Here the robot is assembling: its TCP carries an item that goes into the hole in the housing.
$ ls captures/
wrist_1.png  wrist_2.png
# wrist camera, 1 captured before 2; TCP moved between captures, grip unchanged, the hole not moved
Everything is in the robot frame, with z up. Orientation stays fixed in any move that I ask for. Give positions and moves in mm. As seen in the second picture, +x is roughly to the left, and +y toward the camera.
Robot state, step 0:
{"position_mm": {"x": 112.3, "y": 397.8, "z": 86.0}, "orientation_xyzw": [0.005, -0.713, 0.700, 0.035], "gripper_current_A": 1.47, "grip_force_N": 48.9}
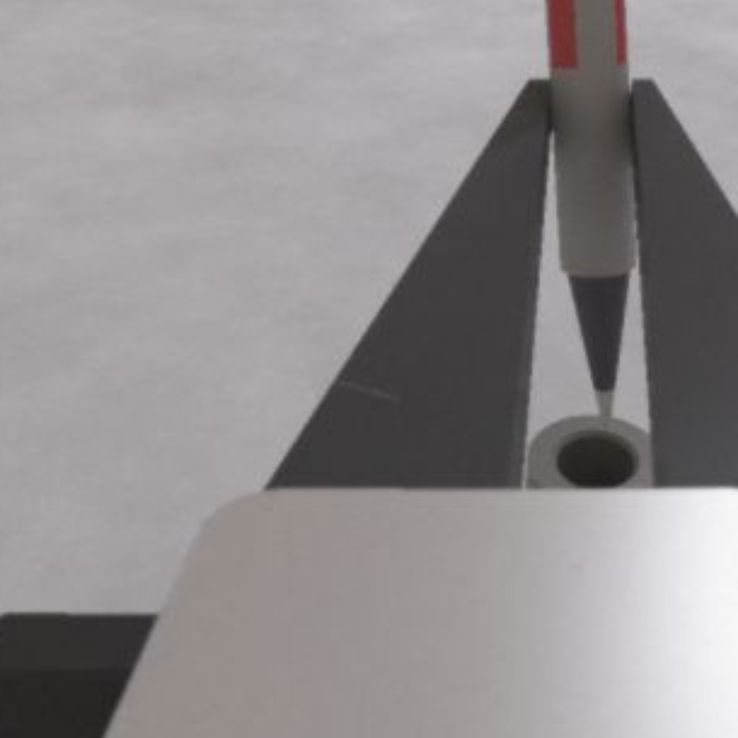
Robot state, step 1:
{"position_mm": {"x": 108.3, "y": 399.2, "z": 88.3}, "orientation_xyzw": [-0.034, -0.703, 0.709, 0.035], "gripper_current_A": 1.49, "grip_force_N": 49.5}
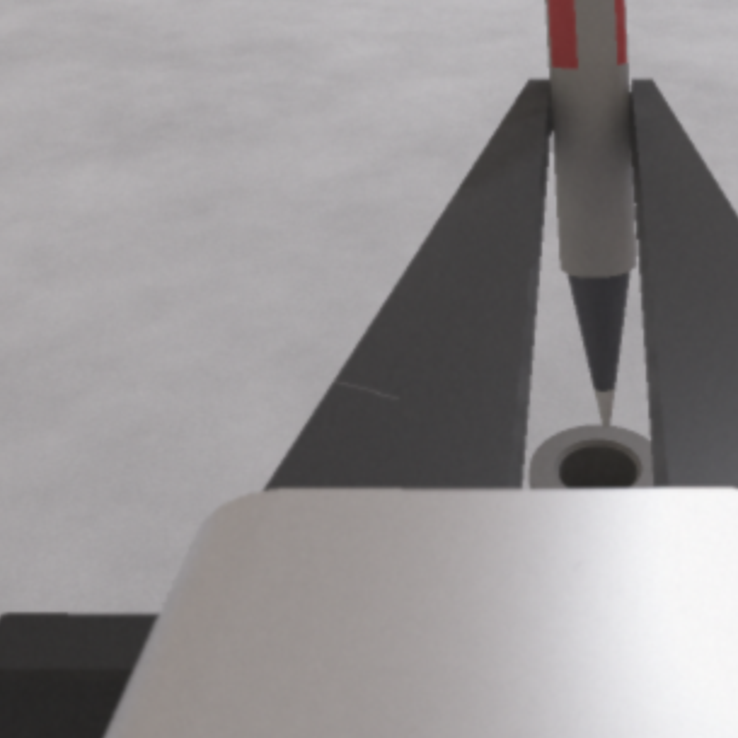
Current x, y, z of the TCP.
{"x": 108.3, "y": 399.2, "z": 88.3}
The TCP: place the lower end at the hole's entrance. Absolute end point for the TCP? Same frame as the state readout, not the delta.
{"x": 109.8, "y": 399.3, "z": 79.1}
